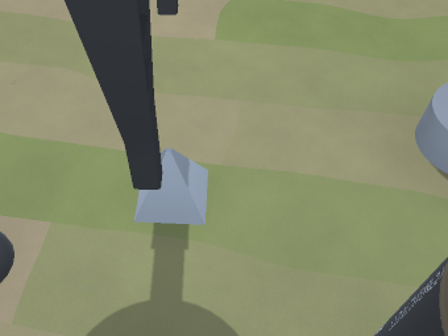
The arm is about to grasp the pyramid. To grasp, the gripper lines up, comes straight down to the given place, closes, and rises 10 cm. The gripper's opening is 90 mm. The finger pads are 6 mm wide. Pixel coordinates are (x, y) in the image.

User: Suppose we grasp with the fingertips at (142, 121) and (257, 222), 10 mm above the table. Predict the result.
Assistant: It slips out of the fingers as they lift.
